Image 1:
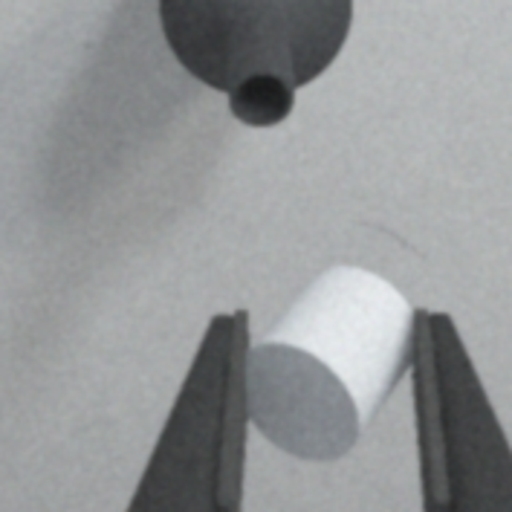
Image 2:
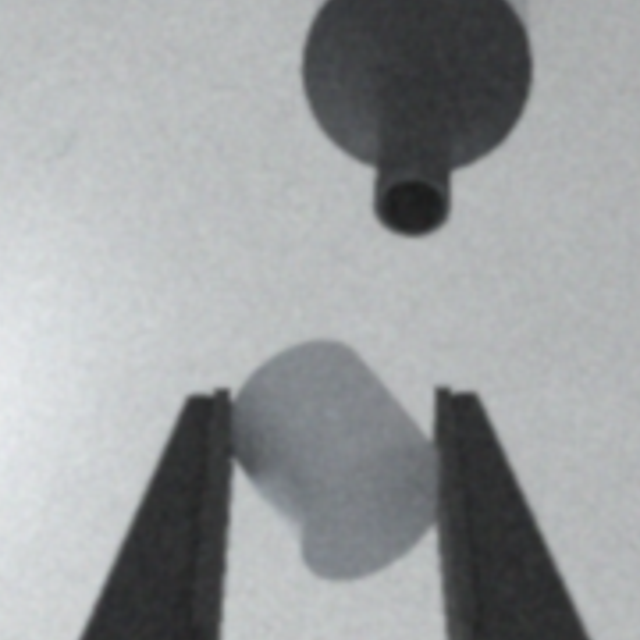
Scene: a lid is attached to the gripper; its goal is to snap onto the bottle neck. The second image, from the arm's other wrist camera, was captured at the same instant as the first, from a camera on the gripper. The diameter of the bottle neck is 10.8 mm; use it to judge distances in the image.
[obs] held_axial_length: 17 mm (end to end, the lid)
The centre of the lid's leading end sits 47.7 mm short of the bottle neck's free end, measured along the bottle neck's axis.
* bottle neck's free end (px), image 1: (261, 99)
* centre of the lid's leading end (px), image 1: (361, 322)
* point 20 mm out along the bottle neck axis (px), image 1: (265, 163)
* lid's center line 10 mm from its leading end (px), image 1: (324, 367)
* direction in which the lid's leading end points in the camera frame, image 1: [0.44, -0.37, 0.82]
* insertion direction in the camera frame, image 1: [-0.10, -0.43, 0.90]
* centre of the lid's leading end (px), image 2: (295, 404)
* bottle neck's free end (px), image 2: (412, 206)
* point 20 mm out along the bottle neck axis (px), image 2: (408, 300)
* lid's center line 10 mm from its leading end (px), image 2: (341, 465)
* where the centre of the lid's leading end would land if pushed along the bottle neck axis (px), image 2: (327, 155)
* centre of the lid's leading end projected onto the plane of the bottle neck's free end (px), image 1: (333, 138)
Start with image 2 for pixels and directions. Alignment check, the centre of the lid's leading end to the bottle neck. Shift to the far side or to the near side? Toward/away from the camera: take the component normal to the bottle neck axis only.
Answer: far side
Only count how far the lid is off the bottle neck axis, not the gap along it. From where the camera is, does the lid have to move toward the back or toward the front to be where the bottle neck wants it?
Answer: back
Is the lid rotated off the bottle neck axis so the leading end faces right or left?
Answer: left
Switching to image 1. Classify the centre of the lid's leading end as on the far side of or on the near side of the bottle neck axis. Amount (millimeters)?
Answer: 8.6 mm to the far side
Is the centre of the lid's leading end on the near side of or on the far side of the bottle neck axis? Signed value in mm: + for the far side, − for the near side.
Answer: 8.6
